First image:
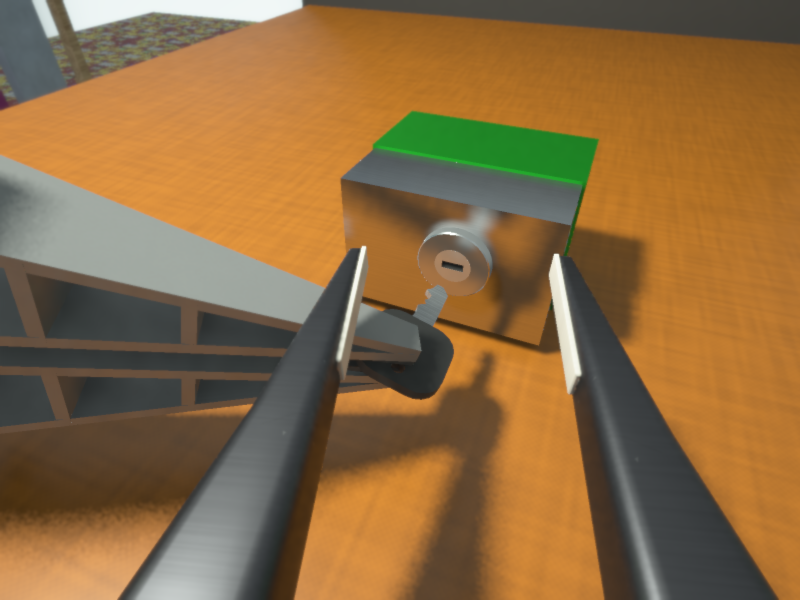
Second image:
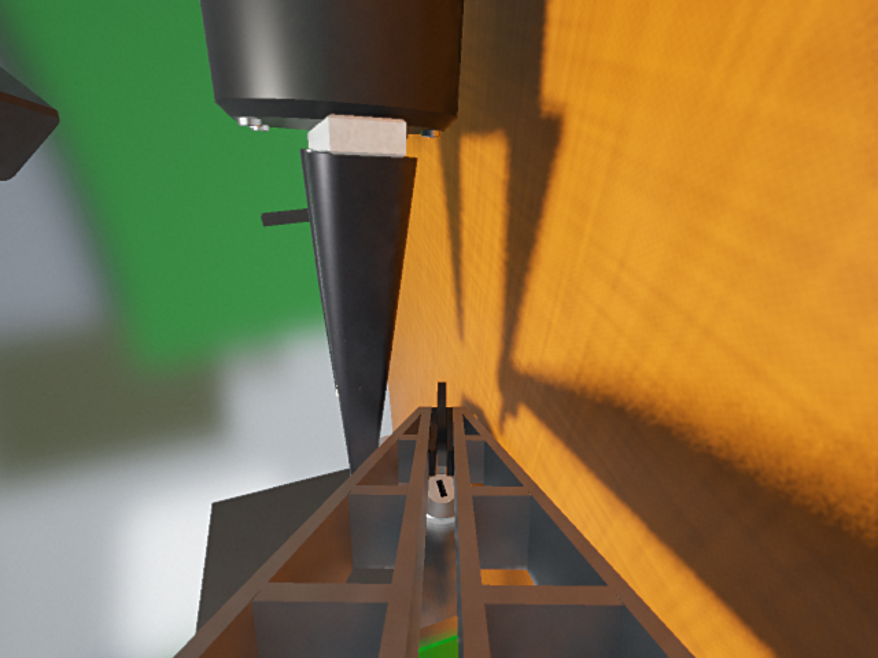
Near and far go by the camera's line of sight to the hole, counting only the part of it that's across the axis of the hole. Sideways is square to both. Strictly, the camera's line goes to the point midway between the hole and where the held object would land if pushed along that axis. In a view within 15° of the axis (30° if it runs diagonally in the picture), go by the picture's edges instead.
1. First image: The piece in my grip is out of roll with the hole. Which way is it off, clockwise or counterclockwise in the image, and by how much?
Clockwise, by 17.6°.
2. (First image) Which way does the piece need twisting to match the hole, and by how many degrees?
Counterclockwise, 17.6°
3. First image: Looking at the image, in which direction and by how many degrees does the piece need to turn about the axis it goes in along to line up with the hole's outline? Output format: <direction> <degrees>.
counterclockwise 17.6
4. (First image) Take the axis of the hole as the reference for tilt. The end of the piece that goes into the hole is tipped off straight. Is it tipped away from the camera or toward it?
away
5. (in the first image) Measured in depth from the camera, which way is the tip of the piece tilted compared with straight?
Away from the camera
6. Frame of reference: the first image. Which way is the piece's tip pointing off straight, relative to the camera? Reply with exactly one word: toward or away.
away
